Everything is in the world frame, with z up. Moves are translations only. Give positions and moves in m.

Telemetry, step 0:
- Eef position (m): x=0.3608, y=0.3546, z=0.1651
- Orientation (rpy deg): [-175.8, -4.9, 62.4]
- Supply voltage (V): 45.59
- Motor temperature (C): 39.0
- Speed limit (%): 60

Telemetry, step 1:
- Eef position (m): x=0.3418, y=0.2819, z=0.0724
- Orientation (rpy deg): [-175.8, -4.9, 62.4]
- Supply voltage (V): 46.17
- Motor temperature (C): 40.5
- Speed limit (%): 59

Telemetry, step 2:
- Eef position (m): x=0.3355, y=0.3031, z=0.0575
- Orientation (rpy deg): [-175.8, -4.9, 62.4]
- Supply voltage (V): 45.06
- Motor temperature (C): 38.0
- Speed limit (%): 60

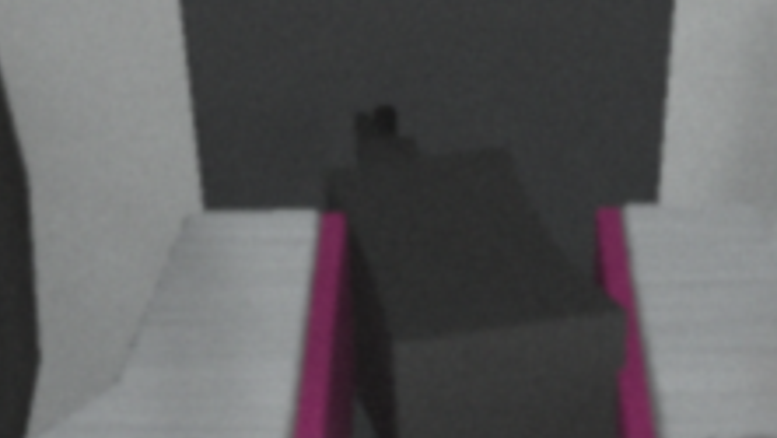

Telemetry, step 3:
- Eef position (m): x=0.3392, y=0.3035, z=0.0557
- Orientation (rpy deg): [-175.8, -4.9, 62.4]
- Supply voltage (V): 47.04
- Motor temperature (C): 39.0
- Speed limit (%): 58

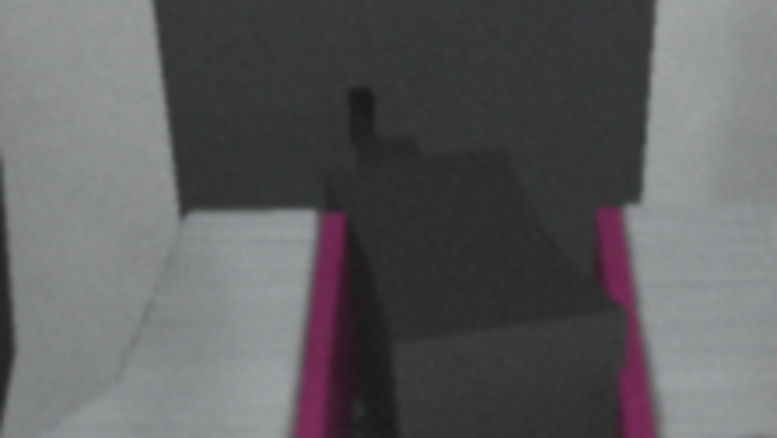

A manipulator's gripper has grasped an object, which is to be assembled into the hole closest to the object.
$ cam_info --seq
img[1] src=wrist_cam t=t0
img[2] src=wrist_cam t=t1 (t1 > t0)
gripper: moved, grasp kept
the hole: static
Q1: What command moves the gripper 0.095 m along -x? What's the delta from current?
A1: x=-0.0950, y=0.0000, z=0.0000
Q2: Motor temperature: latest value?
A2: 39.0 C
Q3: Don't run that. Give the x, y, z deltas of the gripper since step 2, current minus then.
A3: x=0.0037, y=0.0004, z=-0.0018
